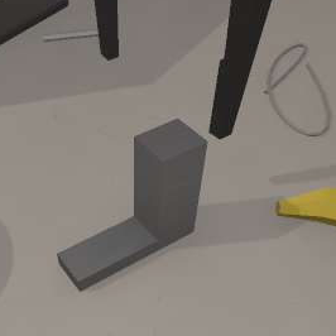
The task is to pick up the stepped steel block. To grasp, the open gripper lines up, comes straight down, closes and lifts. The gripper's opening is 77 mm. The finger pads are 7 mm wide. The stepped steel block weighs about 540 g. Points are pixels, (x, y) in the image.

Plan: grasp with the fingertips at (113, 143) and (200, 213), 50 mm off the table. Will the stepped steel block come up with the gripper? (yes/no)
yes
